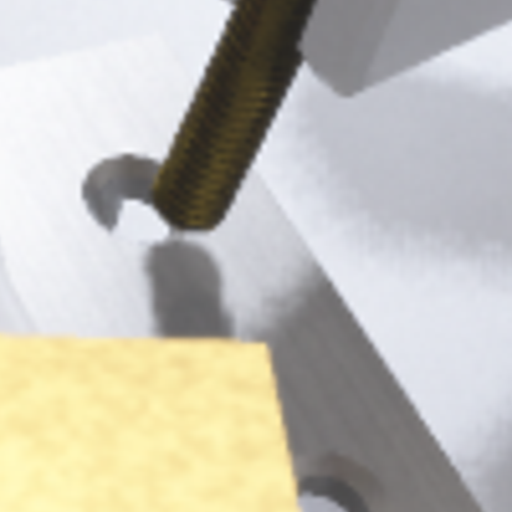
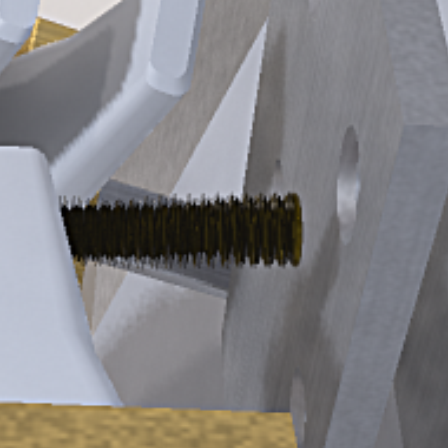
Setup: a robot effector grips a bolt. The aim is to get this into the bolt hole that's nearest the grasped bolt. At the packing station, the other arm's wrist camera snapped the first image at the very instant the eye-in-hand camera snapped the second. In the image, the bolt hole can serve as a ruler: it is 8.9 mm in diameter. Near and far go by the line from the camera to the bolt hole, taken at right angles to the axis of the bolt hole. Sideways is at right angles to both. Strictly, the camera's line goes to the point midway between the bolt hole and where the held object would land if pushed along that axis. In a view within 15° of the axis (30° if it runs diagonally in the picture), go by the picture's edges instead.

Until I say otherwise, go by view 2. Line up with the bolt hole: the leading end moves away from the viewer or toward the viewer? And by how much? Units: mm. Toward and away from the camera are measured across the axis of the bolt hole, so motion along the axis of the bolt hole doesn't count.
toward, 2.4 mm

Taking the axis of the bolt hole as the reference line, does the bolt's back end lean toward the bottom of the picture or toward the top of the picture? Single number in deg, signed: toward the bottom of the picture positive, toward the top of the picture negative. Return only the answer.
+2.8

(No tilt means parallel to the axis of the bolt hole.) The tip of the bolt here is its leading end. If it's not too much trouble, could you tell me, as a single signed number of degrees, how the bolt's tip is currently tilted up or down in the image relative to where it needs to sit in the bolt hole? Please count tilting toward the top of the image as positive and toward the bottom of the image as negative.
+2.8°

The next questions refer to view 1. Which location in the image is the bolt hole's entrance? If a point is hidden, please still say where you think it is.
(140, 199)

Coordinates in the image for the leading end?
(187, 204)

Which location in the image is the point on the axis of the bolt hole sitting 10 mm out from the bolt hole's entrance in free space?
(163, 133)

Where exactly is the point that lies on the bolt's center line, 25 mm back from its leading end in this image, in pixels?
(268, 33)

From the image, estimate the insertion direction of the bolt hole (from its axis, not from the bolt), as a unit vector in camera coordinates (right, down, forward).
[-0.14, 0.64, 0.75]

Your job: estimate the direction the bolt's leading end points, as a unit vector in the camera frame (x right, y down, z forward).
[-0.18, 0.61, 0.77]

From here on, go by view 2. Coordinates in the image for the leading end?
(298, 229)

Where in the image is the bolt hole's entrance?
(347, 185)

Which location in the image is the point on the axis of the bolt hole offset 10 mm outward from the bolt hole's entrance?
(247, 181)

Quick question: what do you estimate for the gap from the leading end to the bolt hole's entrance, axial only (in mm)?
4.4 mm

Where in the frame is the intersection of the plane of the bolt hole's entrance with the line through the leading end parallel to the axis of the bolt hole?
(341, 231)

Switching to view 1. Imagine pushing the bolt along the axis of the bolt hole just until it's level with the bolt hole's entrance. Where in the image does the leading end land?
(176, 232)

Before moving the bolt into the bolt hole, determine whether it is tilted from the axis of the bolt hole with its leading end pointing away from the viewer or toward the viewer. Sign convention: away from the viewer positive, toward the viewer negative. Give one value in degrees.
+1.4
